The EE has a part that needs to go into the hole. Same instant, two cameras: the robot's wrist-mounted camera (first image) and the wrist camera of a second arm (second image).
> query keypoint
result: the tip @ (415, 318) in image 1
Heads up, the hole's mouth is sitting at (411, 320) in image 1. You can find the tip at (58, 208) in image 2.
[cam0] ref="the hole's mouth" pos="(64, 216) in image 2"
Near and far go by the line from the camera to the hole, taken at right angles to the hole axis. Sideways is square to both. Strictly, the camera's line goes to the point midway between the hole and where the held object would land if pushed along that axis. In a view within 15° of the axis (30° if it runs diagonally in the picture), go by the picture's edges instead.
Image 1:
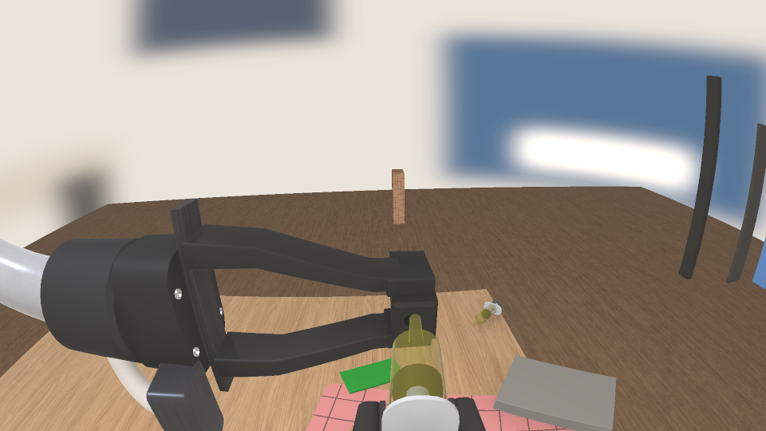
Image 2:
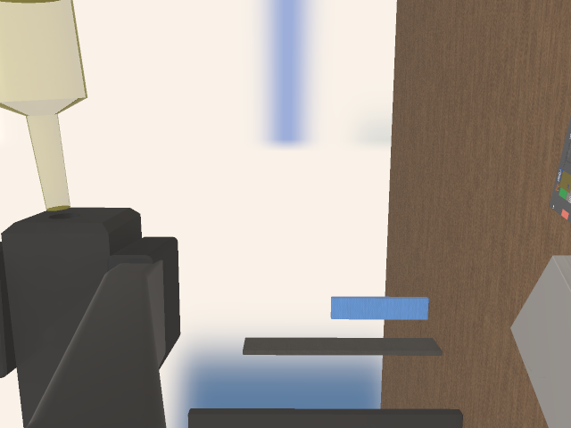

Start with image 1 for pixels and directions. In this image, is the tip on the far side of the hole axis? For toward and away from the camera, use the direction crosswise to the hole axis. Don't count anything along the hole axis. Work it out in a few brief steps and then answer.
Image 1: tip at (415, 318), hole at (411, 320)
Image 2: tip at (58, 208), hole at (64, 216)
Let g be the gap along the axis, d the offset away from image 1's camera, and s the offset to the right in image 1
s ≈ 2.0 mm
In image 1 it looks -0.7 mm out along the axis: 0.57 g + 0.82 d - 0.01 s = -0.7
In image 2 it looks 1.8 mm out along the axis: 0.98 g - 0.05 d + 0.17 s = 1.8
Solving: g = 1.4 mm, d = -1.8 mm
=> no
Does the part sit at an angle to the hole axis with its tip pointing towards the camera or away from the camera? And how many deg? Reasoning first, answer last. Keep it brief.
Tip at (415, 318)
50 mm back along its center line: (417, 396)
If it were straight, that would be at (427, 402)
The difference has a component of 6.0 px towards the camera
At about 1.99 px/mm, that's 6.0 / 1.99 = 3.0 mm
Its rear end leans asin(3.0 / 50) = 3° that way, so its tip points away from the camera
=> away, 3°
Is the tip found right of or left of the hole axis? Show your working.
Tip at (415, 318), hole at (411, 320)
Gap along the axis ≈ 1.4 mm
Pushed straight in, it lands at (414, 316)
Its miss has a component of 4.4 px right
Scale that way ≈ 2.25 px/mm
Offset = 4.4 / 2.25 = 2.0 mm
=> right
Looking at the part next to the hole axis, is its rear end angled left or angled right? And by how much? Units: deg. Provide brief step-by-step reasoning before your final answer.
Tip at (415, 318)
50 mm back along its center line: (417, 396)
If it were straight, that would be at (427, 402)
The difference has a component of 8.4 px left
At about 3.11 px/mm, that's 8.4 / 3.11 = 2.7 mm
Its rear end leans asin(2.7 / 50) = 3° that way, so its tip points right
=> left, 3°
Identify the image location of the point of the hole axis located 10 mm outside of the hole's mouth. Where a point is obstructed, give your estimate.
(412, 333)
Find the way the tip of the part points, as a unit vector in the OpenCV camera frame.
[0.06, -0.25, 0.97]
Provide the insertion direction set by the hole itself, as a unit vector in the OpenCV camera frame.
[0.00, -0.30, 0.95]
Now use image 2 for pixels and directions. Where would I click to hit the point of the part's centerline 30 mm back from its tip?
(32, 63)
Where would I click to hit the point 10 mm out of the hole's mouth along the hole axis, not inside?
(60, 169)
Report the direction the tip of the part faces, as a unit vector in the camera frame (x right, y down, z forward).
[0.05, 0.97, 0.25]
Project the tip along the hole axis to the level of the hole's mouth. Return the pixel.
(59, 214)
